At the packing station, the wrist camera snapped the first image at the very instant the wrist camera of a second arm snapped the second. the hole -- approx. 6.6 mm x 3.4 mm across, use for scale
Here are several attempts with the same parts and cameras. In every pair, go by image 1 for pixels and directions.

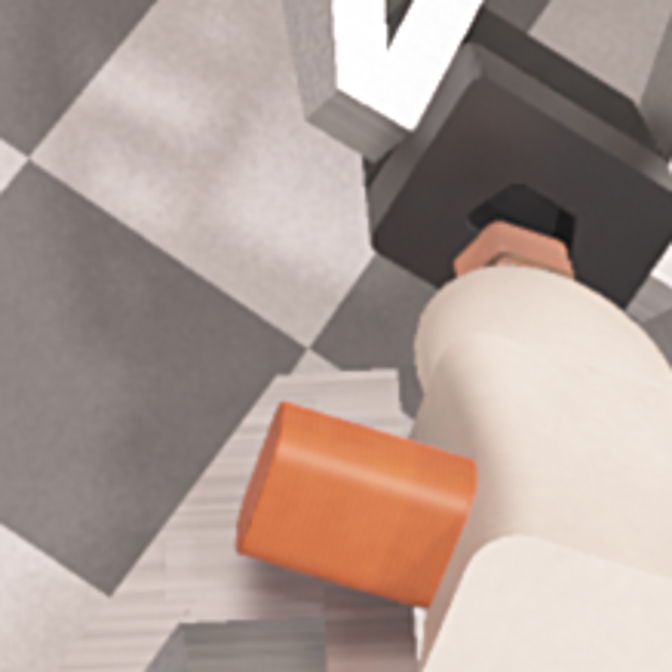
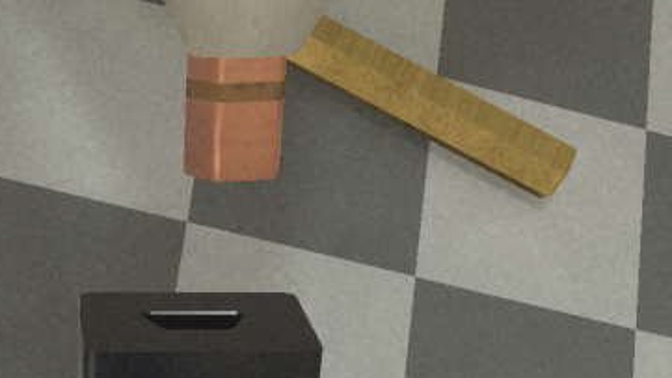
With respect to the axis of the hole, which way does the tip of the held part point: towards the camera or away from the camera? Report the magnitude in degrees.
1° towards
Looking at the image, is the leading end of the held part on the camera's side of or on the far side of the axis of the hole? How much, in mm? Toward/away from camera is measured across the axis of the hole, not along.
1.9 mm to the camera's side
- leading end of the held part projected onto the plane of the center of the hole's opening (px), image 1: [503, 202]
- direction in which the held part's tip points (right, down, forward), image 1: [-0.03, -0.44, 0.90]

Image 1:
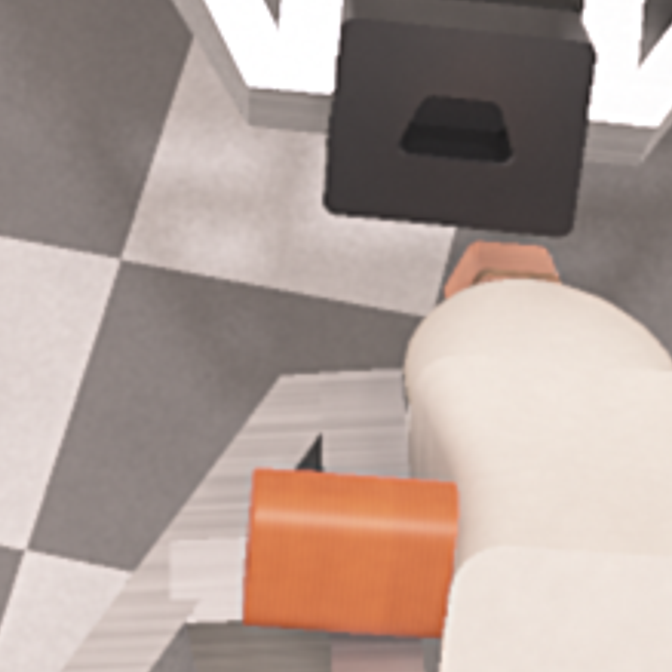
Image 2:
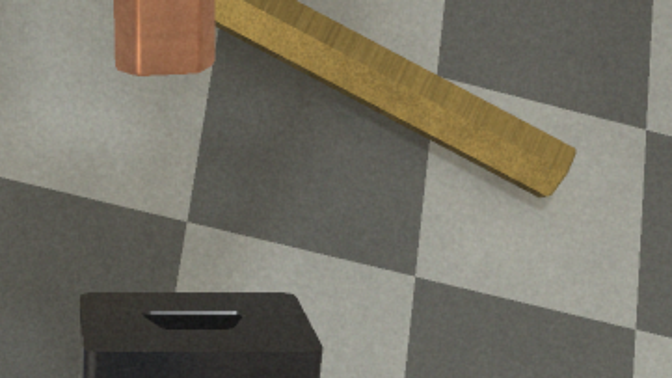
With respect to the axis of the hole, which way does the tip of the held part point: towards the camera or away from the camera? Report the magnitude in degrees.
1° towards
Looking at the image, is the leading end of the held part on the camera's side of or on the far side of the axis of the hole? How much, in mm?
3.8 mm to the far side
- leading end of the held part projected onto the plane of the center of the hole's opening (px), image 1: [490, 189]
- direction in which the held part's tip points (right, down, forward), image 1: [-0.05, -0.41, 0.91]
